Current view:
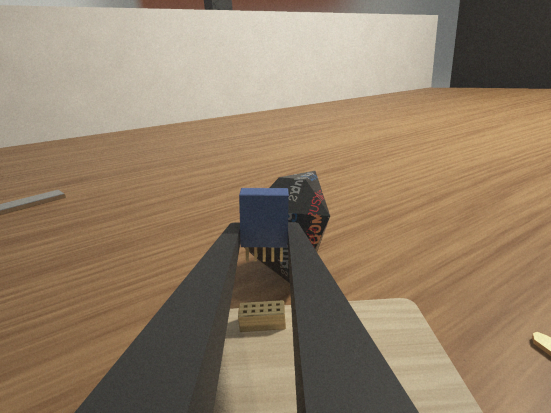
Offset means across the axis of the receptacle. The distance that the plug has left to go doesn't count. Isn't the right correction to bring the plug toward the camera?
Yes

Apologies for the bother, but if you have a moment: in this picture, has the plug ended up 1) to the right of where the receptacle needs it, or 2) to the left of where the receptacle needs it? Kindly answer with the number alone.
1

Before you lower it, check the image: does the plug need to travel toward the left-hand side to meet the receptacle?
Yes

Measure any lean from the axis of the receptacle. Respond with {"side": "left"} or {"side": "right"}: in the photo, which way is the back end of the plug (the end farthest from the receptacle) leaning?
{"side": "right"}

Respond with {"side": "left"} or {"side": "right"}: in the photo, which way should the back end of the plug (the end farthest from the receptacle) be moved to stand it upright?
{"side": "left"}

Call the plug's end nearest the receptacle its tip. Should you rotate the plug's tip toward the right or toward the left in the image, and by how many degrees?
Toward the right, 4°
